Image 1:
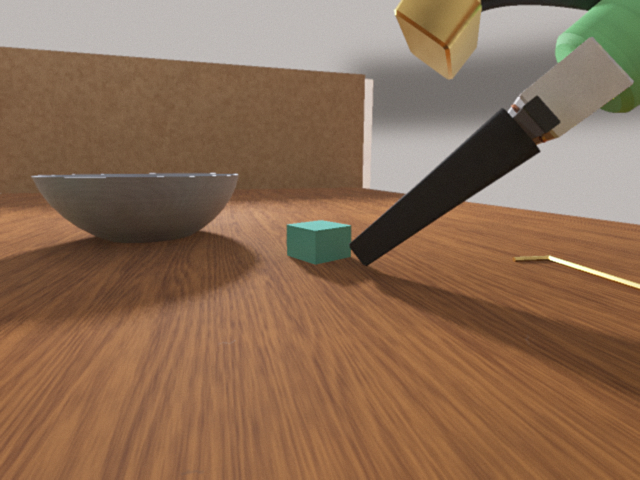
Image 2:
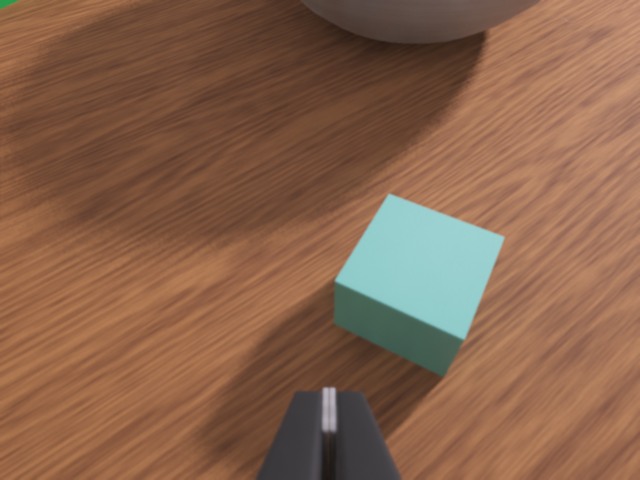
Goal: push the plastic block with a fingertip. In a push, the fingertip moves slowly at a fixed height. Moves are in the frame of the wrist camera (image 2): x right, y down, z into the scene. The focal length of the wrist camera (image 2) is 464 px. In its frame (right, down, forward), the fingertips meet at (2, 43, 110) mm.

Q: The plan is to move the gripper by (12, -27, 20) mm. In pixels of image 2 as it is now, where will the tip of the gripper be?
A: (369, 297)

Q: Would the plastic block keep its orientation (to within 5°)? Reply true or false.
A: false
